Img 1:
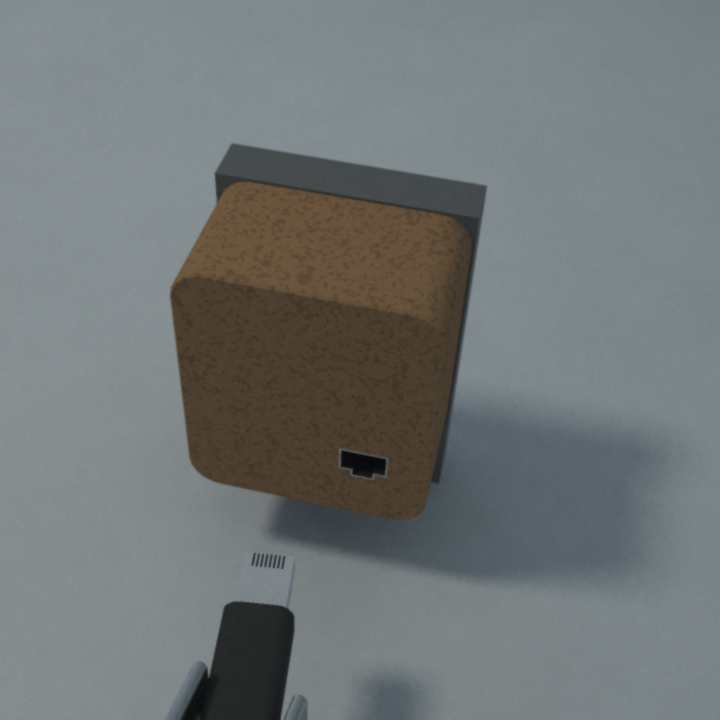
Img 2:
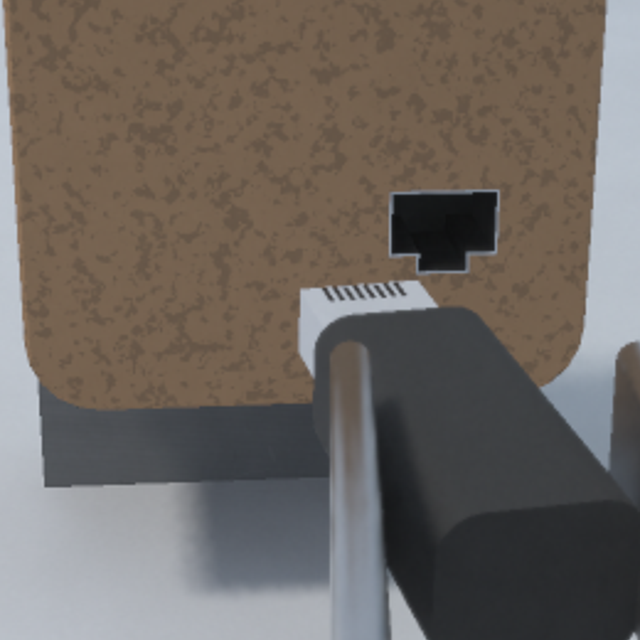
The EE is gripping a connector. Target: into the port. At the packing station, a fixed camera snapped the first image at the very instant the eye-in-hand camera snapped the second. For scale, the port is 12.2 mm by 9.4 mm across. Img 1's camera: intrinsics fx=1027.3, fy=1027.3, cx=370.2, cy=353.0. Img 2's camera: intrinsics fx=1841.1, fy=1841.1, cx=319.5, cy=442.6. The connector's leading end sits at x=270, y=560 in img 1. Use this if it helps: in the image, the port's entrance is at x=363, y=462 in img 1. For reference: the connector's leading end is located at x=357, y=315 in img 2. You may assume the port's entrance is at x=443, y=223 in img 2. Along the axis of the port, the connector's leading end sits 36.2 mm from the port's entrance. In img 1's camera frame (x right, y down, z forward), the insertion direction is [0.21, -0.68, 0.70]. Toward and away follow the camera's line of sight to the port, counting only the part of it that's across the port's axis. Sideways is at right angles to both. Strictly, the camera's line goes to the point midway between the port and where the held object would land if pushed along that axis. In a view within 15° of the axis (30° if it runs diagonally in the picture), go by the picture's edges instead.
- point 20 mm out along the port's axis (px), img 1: x=345, y=524
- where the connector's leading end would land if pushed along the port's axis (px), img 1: x=309, y=446
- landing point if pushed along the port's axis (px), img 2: x=319, y=206
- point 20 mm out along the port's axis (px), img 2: x=474, y=279
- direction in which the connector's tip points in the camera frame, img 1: [0.09, -0.72, 0.69]
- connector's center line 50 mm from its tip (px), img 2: x=525, y=567
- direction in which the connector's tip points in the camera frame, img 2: [-0.23, -0.43, 0.88]
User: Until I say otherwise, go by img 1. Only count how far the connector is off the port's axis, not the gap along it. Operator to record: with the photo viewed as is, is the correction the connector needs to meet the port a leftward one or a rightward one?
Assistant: Rightward
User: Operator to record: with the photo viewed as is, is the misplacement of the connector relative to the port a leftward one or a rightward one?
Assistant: Leftward
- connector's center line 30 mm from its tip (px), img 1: x=248, y=679
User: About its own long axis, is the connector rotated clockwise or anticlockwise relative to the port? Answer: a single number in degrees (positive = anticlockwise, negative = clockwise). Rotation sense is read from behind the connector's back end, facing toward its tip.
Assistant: 0
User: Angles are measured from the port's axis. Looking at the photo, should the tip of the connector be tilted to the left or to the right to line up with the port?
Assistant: To the right.
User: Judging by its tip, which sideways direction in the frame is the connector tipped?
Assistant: Left
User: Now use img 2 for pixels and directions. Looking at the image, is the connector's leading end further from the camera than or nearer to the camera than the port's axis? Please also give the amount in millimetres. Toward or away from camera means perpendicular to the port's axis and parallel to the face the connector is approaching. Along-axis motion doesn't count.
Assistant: nearer, 8.1 mm
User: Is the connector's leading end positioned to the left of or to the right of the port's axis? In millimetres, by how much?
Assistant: left, 12.2 mm
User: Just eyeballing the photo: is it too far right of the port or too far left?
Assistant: It's too far left.
